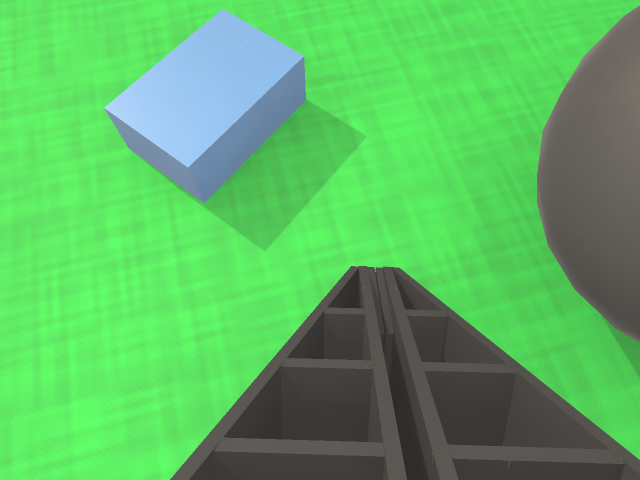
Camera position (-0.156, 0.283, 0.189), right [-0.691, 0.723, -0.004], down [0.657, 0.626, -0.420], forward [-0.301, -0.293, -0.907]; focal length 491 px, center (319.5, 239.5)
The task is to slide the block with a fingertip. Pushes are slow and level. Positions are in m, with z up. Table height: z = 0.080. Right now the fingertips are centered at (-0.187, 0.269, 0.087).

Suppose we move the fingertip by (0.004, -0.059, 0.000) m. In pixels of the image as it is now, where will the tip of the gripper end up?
(183, 154)

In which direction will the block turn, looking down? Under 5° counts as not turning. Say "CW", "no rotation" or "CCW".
CW

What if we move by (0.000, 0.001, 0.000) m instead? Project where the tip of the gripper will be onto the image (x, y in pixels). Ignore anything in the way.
(374, 303)
